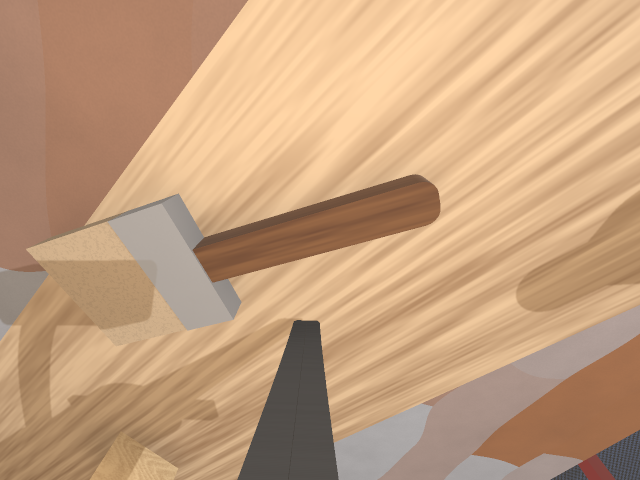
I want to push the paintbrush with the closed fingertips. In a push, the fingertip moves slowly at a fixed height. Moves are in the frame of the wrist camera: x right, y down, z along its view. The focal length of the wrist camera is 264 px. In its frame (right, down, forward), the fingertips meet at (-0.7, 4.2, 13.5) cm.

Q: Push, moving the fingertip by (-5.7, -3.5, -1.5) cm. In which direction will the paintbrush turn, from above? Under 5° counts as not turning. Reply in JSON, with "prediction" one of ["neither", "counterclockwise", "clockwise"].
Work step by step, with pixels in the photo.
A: The push goes from (307, 322) to (178, 256).
In the photo, it goes mostly left.
The center of mass is at (196, 263).
The push's line passes through the center of mass.
Pushing left, through the center of mass, slides it with almost no turn.
Answer: {"prediction": "neither"}
